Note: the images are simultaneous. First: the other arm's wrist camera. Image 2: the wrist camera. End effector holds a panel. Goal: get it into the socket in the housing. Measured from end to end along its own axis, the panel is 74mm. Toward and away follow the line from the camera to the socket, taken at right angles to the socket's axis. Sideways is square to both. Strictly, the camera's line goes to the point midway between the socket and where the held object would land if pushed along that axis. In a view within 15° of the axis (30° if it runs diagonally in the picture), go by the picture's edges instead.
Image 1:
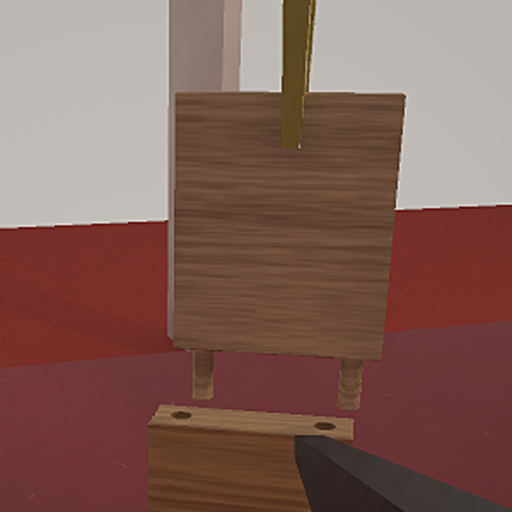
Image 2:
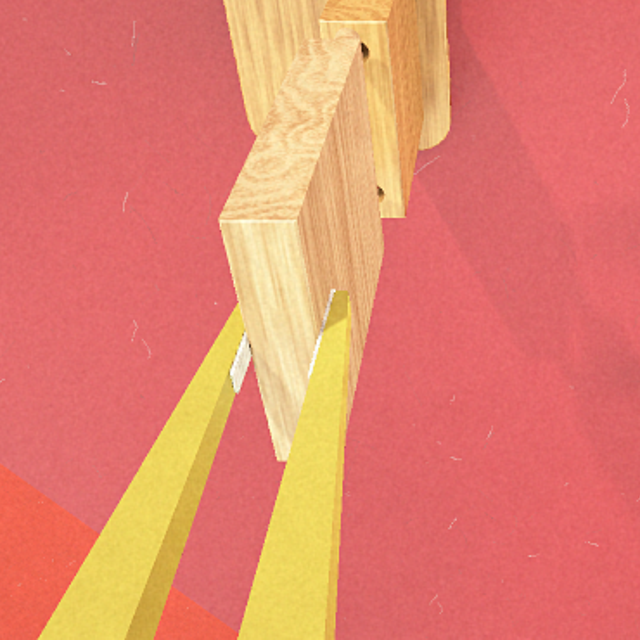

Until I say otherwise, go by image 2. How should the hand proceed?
Move the panel 2.1 mm right and 5.1 mm to the far side. Then slide it straight in.

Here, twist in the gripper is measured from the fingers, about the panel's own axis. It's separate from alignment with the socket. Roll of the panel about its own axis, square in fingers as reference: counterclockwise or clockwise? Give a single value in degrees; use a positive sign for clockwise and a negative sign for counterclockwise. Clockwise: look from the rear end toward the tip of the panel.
0
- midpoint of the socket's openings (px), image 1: (251, 420)
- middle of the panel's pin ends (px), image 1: (274, 403)
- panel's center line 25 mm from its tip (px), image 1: (279, 307)
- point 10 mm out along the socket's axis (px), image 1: (253, 383)
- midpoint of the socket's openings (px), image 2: (364, 127)
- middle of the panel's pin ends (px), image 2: (357, 116)
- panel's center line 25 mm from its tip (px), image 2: (338, 179)
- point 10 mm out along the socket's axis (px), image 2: (358, 150)
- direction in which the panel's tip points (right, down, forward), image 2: [0.00, -0.59, 0.81]
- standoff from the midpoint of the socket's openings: 5.0 mm
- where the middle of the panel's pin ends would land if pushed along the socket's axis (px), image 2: (361, 105)
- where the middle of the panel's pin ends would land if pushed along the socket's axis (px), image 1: (273, 421)

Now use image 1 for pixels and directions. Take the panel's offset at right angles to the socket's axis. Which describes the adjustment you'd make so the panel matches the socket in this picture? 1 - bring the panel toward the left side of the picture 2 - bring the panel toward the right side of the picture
1

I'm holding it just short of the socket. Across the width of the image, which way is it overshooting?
To the right.
